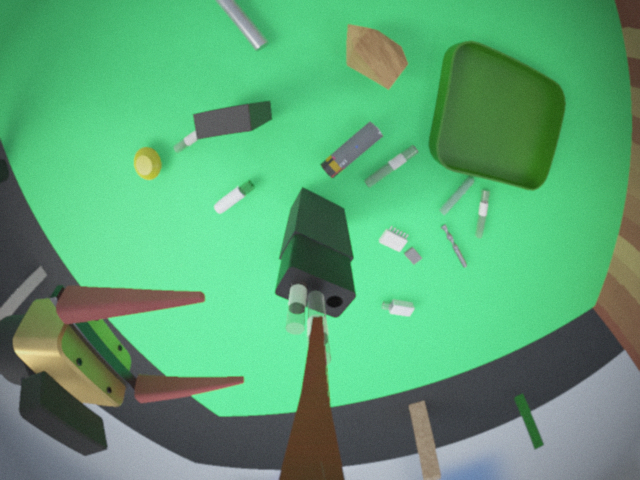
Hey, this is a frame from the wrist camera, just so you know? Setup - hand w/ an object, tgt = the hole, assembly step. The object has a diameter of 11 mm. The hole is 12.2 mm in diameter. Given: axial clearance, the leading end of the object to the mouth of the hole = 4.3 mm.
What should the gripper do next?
Tilt the object's rear end 2.7 degrees left and 17.0 degrees farther from the camera, pivoting on its tip. Move the object 13.1 mm right and 8.9 mm farther from the camera. Then guide it straight in.
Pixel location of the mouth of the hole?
(334, 301)
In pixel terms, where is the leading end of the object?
(315, 297)
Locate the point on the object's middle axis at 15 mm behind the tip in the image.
(316, 307)
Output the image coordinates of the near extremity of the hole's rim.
(334, 295)
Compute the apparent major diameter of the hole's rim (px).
17
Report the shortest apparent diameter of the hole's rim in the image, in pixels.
12
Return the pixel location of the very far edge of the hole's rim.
(334, 307)
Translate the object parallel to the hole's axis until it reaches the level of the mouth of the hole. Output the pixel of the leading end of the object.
(315, 293)
